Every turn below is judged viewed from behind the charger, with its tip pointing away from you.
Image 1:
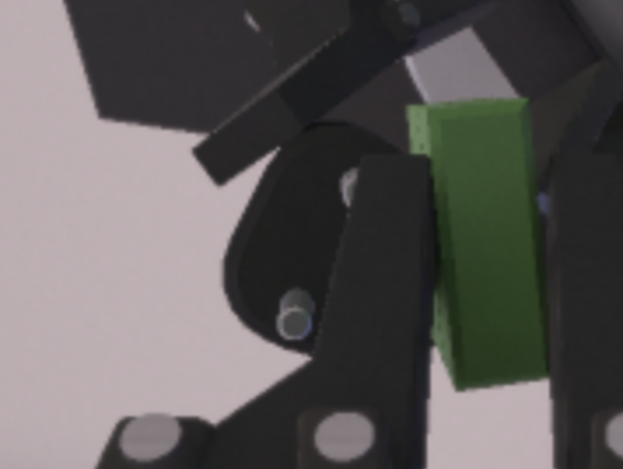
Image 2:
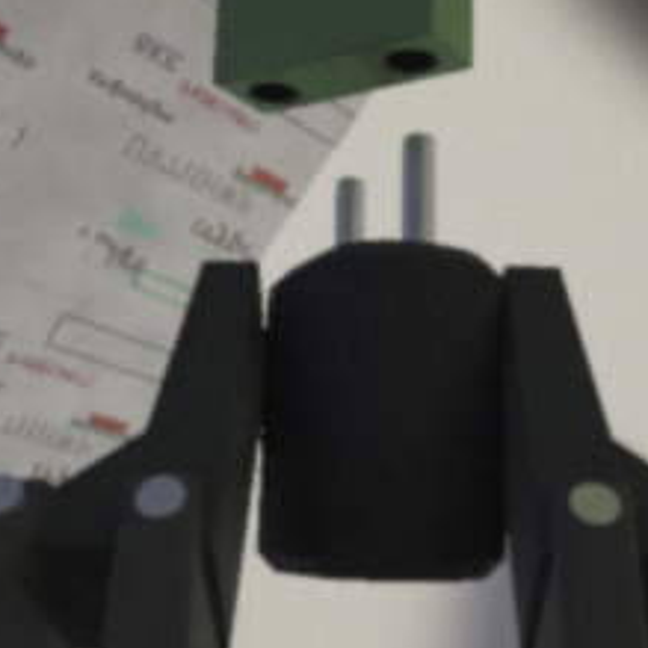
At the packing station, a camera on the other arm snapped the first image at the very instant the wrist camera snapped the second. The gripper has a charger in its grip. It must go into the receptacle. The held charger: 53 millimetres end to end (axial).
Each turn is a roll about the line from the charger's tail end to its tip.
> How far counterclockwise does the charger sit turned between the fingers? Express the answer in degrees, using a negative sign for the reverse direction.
-28.3
